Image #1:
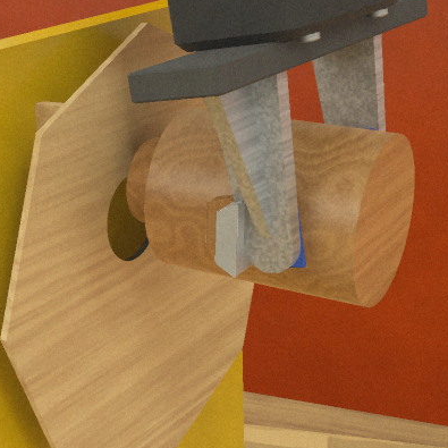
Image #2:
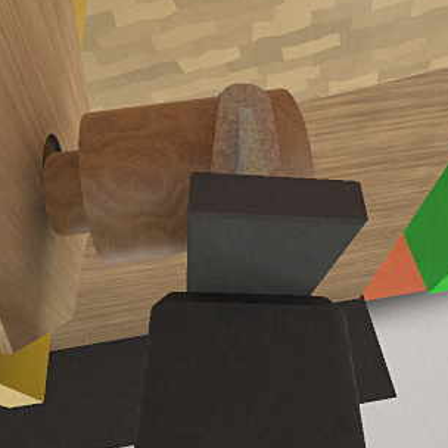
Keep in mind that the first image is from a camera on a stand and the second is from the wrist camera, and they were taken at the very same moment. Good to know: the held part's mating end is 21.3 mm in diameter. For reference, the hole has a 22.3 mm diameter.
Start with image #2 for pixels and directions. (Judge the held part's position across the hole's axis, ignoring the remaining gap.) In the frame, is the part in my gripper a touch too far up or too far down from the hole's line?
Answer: down
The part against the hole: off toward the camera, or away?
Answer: toward the camera
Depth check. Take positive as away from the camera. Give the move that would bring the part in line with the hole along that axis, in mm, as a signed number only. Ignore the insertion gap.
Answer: +8
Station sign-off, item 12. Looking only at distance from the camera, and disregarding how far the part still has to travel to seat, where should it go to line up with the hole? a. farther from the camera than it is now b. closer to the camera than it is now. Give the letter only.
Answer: a
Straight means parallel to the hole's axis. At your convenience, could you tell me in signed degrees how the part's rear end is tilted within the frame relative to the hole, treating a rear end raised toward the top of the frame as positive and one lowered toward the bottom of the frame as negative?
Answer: +4.8°
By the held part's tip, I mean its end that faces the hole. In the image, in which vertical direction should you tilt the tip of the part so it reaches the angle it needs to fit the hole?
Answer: Up
